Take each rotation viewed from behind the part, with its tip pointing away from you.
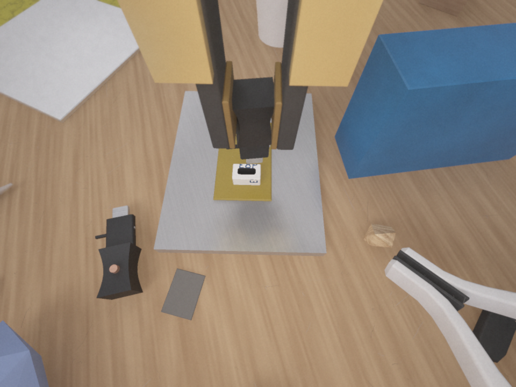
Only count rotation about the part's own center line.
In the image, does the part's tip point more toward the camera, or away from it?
away

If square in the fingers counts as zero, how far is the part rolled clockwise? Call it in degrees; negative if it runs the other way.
-7
